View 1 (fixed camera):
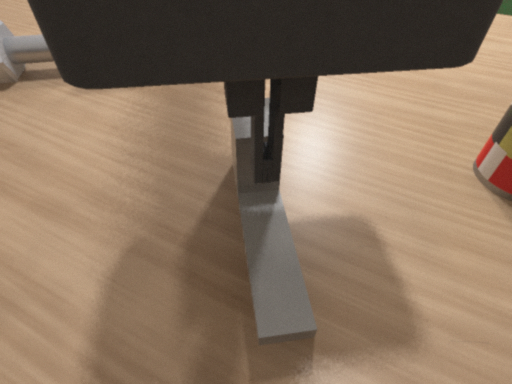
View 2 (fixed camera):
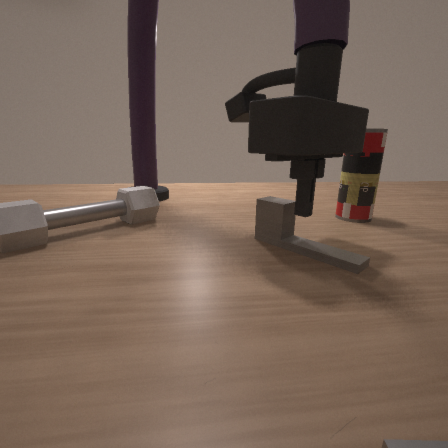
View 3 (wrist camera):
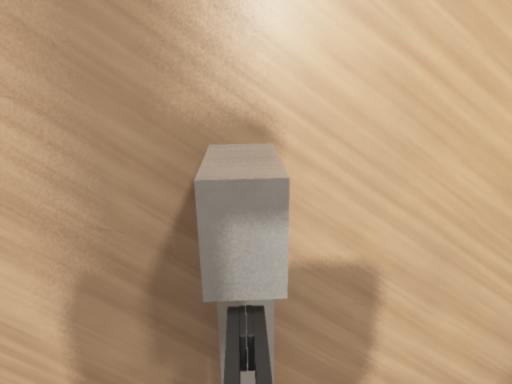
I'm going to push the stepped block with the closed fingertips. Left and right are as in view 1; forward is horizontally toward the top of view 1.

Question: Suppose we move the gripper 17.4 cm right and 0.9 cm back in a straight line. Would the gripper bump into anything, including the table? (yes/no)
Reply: yes
